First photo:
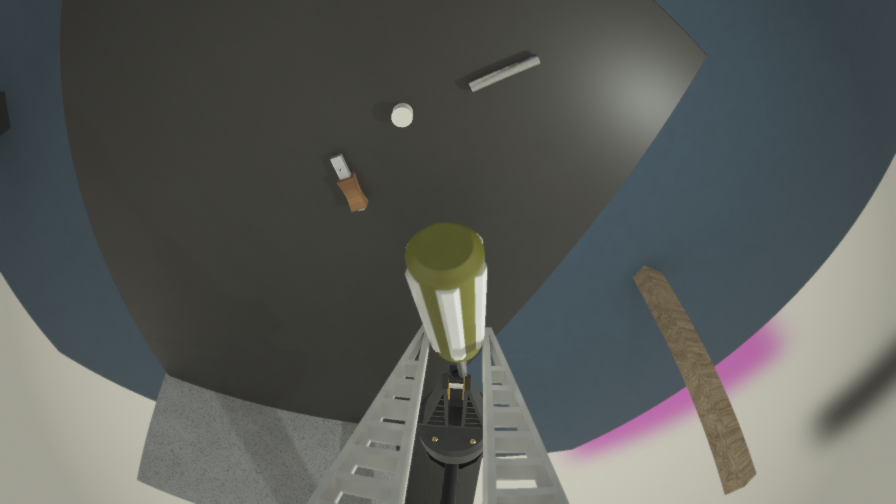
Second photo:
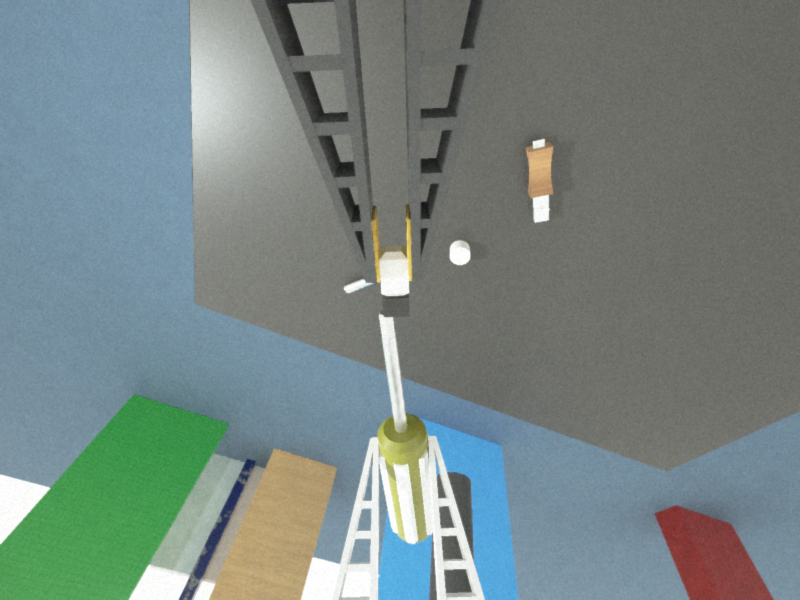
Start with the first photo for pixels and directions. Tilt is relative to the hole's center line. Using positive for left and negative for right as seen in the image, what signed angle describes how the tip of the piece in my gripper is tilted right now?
-3°
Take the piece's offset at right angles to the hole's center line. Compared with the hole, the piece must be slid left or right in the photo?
Left
